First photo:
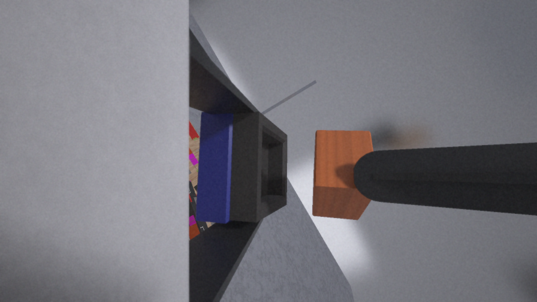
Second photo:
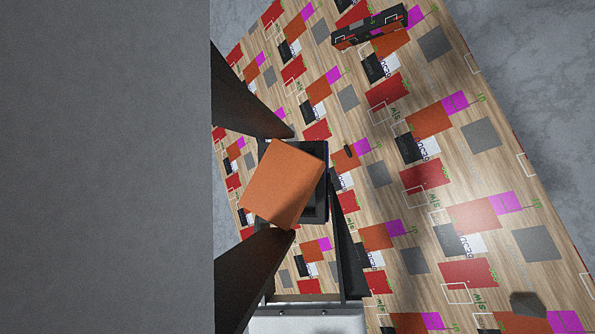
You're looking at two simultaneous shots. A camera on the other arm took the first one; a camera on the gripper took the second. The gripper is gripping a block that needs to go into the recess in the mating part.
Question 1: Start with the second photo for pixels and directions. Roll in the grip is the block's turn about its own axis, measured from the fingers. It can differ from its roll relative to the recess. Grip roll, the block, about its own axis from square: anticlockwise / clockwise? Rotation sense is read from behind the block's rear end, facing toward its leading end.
Clockwise
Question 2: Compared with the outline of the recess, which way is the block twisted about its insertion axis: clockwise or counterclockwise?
It's twisted clockwise.
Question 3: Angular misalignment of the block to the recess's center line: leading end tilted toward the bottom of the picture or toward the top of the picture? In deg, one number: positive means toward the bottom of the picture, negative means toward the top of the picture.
6
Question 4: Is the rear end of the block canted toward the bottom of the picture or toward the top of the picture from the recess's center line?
Up
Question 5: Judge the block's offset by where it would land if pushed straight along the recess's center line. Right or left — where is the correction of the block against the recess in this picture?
Left
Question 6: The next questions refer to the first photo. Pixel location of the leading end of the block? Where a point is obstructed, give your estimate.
(313, 176)
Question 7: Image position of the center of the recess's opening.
(275, 167)
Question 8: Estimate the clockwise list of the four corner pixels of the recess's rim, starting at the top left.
(263, 129), (285, 143), (284, 195), (261, 204)
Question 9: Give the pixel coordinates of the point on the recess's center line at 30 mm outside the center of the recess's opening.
(322, 168)
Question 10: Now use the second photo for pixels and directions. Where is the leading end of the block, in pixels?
(289, 184)
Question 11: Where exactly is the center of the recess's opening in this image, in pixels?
(290, 182)
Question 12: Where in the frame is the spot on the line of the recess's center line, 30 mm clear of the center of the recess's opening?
(280, 185)
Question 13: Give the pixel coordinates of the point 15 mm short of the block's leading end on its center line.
(285, 183)
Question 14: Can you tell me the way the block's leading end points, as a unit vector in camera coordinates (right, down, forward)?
[0.15, 0.10, 0.98]
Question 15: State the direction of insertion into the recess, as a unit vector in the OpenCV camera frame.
[0.19, -0.01, 0.98]
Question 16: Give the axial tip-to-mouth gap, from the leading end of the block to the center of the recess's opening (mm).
24.4 mm
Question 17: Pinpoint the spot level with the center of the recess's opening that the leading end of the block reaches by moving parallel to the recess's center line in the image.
(296, 182)
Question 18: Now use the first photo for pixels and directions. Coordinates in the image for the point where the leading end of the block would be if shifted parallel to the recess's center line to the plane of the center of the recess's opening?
(275, 175)
